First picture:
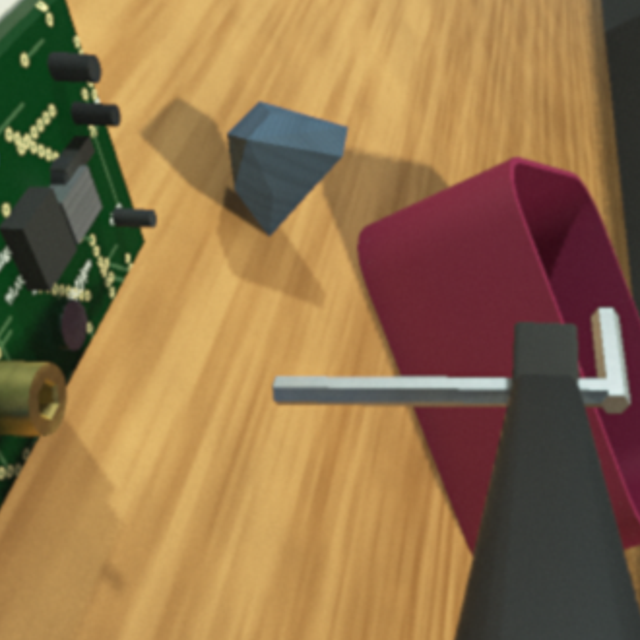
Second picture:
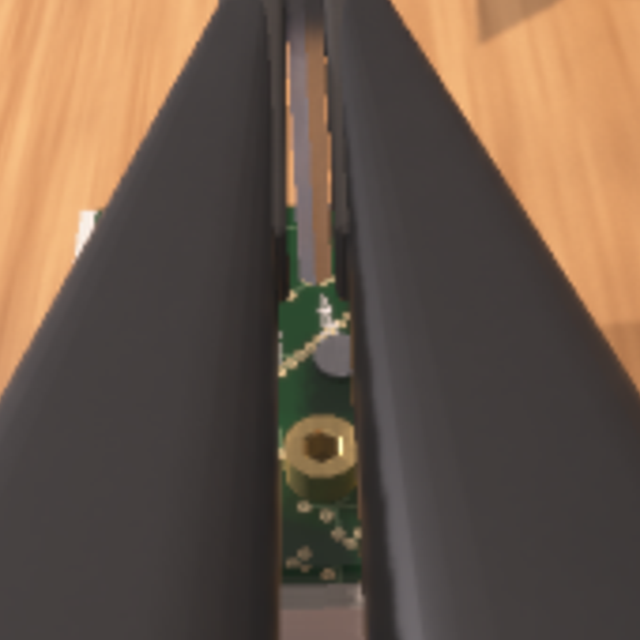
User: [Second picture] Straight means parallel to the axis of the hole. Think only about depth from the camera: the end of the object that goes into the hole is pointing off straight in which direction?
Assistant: Toward the camera
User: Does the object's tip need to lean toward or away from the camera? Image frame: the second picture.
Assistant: It needs to lean away from the camera.
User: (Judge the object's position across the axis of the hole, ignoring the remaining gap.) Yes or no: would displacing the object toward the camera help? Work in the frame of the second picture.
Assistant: Yes
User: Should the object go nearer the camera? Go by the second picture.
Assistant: Yes
